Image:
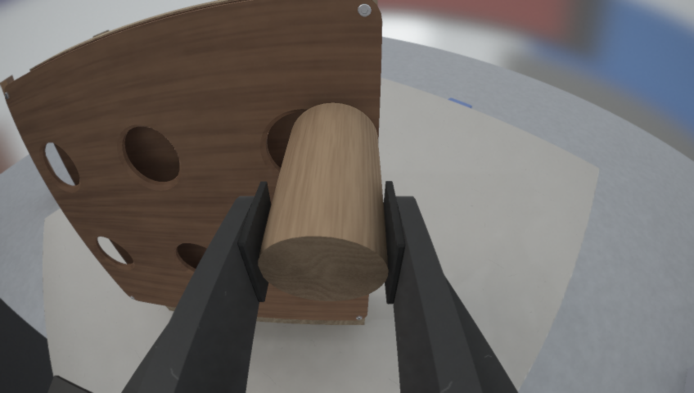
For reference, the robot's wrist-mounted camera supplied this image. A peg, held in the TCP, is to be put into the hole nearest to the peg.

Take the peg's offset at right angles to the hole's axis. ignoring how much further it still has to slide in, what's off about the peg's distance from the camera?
it's too close
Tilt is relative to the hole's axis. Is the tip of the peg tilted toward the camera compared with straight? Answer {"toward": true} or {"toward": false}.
{"toward": true}
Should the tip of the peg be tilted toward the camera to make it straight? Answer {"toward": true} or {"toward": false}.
{"toward": false}
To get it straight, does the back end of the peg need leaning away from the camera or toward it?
Toward the camera
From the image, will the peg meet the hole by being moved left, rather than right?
Yes
